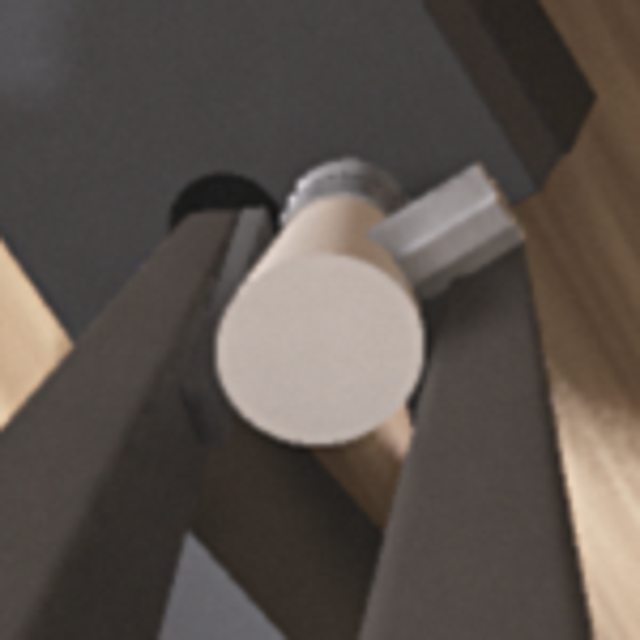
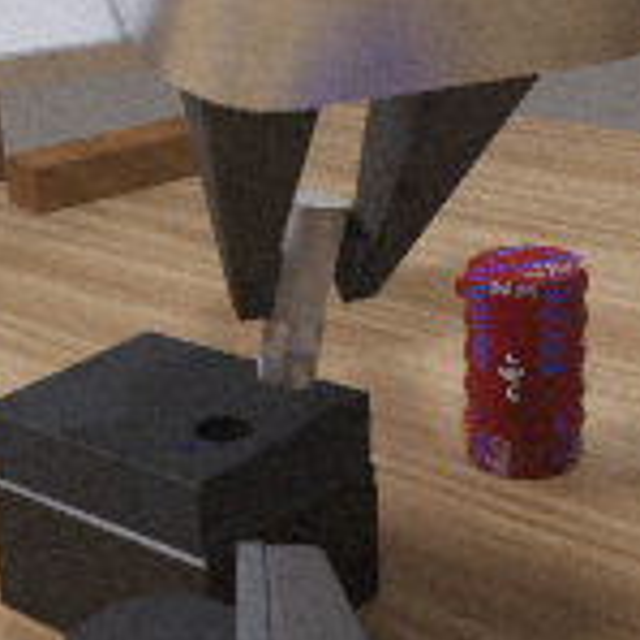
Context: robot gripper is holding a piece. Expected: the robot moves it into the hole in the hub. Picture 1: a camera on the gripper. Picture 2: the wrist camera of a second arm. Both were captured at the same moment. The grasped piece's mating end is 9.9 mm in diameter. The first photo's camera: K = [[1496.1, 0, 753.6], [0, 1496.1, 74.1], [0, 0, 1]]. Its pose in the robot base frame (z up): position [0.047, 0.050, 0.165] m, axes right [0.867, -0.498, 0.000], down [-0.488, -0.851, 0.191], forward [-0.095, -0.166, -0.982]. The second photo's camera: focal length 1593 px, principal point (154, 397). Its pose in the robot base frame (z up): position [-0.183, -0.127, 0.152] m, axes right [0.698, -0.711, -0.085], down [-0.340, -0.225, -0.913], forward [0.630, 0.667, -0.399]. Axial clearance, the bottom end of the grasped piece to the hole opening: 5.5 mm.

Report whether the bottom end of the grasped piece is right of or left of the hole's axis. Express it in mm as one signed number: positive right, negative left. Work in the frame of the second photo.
10.8
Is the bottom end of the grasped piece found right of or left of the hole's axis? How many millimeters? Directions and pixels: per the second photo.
Right, 10.8 mm
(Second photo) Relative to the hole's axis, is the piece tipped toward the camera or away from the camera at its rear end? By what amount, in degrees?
Away, 4°
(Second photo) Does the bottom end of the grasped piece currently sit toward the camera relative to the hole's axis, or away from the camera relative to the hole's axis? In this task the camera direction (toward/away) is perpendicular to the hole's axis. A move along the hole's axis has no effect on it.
Away
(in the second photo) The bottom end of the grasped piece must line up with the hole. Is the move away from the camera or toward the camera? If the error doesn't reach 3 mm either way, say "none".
Toward
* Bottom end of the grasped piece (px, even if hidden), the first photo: (349, 217)
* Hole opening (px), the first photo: (226, 229)
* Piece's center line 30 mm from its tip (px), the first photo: (322, 345)
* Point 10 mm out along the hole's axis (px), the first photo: (183, 266)
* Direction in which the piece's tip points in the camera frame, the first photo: [-0.20, -0.18, 0.96]
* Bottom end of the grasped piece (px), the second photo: (286, 379)
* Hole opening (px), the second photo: (224, 429)
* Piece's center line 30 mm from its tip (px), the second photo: (311, 203)
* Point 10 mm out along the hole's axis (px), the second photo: (220, 373)
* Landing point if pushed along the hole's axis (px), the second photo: (287, 409)
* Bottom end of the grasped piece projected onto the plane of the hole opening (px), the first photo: (366, 199)
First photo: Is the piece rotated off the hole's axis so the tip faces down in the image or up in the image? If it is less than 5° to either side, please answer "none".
none
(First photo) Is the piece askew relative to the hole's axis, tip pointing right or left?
Left
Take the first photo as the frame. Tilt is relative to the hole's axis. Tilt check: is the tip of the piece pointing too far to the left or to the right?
left
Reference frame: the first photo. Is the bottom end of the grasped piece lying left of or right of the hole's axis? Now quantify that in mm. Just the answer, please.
Right, 12.1 mm
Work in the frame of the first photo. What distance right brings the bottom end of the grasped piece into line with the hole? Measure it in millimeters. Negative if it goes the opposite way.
-12.1
